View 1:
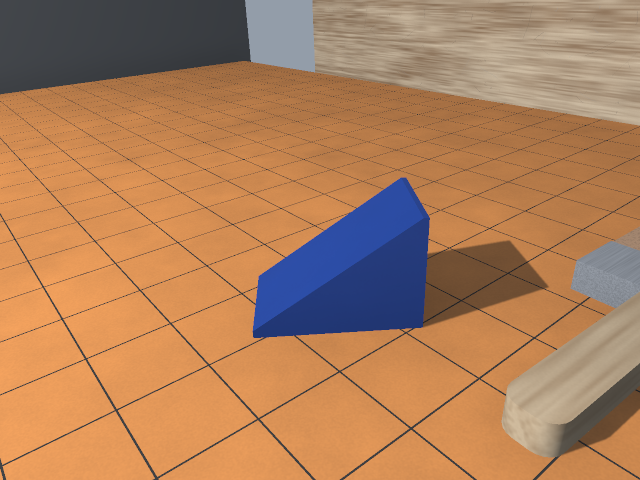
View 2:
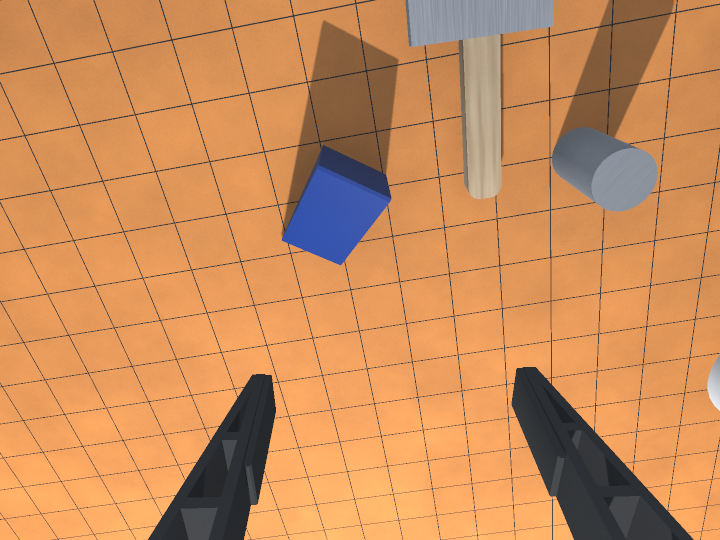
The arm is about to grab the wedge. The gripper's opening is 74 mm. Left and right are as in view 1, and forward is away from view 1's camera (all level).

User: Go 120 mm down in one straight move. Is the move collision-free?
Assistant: Yes
